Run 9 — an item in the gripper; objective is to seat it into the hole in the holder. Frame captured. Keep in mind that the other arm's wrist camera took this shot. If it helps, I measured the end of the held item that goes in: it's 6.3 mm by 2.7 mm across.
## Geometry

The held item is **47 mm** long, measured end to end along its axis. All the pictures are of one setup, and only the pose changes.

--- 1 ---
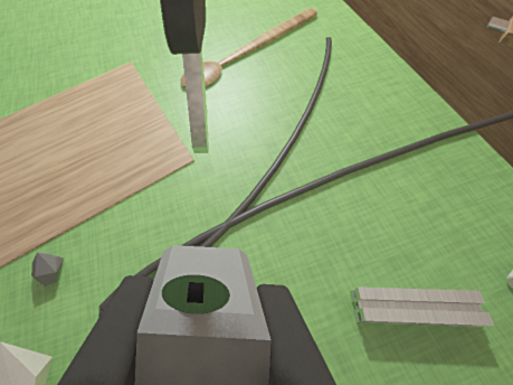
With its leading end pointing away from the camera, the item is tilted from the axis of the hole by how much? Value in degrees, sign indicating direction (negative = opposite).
+30

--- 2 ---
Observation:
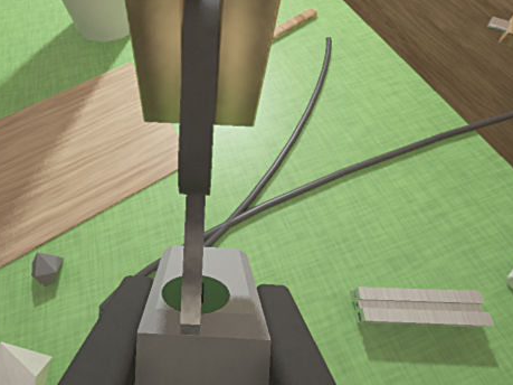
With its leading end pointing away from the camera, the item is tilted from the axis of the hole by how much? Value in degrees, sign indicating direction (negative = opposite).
0
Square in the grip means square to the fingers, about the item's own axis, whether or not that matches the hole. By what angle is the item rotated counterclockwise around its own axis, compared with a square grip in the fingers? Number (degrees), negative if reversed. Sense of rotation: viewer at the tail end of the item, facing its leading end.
0
